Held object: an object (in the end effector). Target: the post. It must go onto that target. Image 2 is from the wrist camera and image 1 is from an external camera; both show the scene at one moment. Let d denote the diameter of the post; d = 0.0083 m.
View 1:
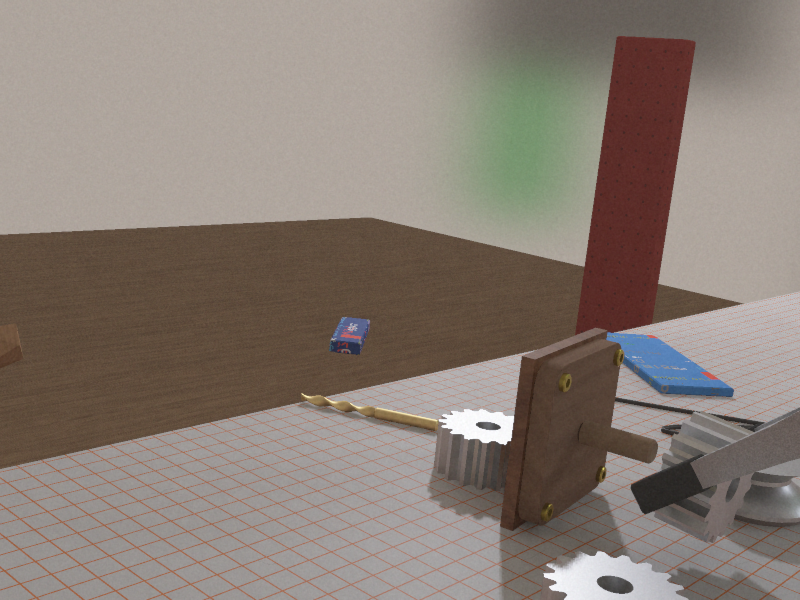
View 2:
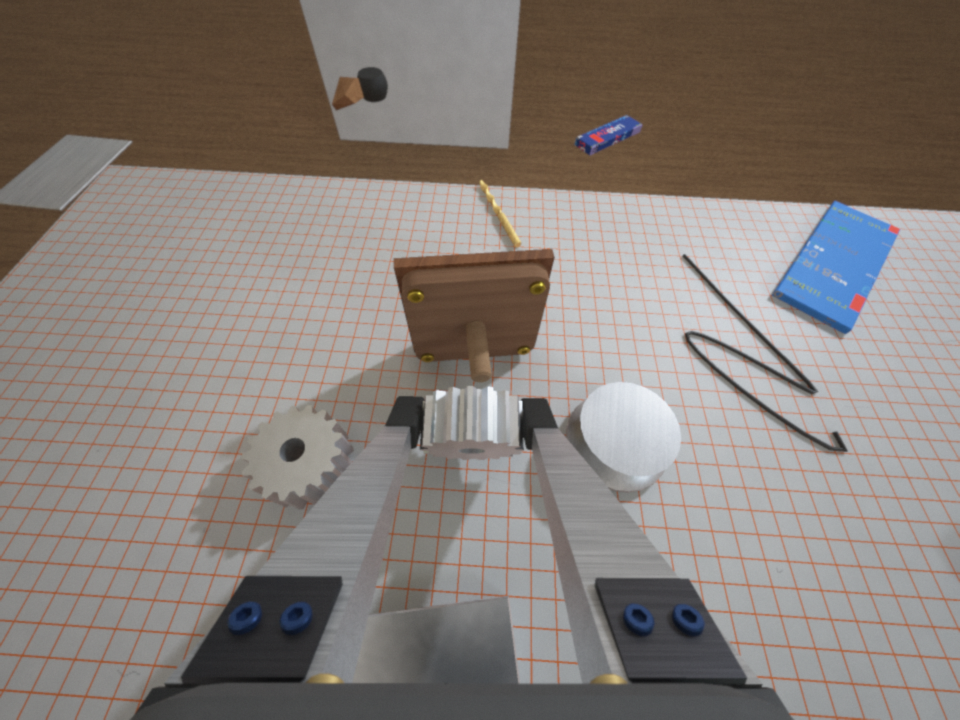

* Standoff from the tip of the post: 10 mm
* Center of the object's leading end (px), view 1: [680, 464]
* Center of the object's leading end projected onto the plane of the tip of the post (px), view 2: [470, 379]
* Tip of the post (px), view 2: [481, 378]

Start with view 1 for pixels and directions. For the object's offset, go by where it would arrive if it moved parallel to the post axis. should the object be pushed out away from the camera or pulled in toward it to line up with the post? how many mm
pushed out away from the camera, 4 mm

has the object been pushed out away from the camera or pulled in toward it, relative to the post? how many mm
pulled in toward the camera, 4 mm
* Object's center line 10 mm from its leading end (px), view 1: [708, 477]
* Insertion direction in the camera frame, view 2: [-0.10, -0.86, 0.51]
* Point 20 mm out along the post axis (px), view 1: [714, 469]
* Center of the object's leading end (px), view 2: [472, 403]

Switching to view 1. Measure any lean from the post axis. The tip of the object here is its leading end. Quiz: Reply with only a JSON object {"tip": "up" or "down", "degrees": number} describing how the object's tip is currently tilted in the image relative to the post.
{"tip": "up", "degrees": 8}
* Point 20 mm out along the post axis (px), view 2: [487, 426]
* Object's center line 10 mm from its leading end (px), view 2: [472, 429]
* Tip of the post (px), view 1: [654, 452]
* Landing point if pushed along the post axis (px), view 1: [649, 455]
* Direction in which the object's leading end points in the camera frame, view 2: [0.01, -0.91, 0.41]

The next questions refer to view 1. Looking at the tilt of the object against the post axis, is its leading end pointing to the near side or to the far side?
Far side

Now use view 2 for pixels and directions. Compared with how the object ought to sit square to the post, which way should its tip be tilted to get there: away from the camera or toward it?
Away from the camera
